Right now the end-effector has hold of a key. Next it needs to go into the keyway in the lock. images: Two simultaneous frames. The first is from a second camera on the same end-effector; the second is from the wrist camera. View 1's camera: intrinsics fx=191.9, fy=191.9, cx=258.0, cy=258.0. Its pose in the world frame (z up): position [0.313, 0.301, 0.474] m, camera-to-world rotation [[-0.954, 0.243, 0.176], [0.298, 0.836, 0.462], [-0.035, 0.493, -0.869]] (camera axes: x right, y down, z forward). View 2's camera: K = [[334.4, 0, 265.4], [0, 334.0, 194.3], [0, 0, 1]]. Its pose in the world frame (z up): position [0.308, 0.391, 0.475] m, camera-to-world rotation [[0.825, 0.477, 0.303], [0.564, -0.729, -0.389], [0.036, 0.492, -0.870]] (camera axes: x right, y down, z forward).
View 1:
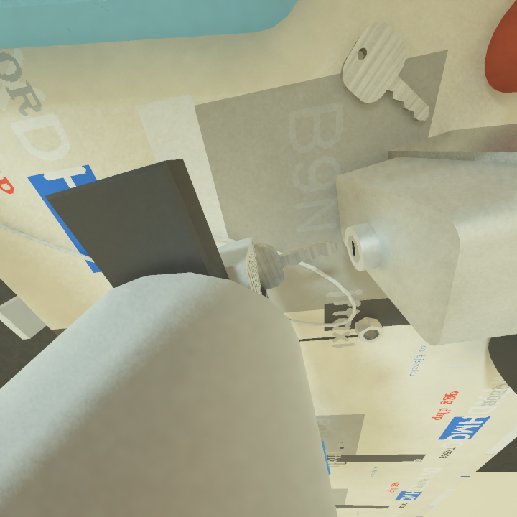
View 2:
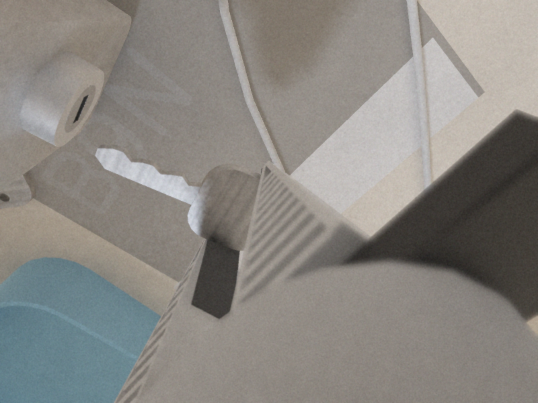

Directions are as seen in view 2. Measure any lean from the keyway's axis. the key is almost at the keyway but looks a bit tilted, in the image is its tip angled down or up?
its tip is angled down.
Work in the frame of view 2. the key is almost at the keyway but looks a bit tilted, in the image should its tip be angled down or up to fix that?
its tip should be angled up.
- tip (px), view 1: (337, 246)
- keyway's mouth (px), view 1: (353, 249)
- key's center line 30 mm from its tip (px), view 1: (272, 264)
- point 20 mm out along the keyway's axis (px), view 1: (309, 259)
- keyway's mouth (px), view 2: (80, 109)
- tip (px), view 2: (98, 150)
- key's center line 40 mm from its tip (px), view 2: (244, 212)
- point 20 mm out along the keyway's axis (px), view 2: (158, 152)
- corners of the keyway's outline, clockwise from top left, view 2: (83, 97), (89, 94), (77, 120), (72, 123)
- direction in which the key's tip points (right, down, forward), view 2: [-0.86, -0.40, -0.31]
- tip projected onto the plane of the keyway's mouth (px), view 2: (65, 132)
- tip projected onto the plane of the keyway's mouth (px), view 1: (355, 241)
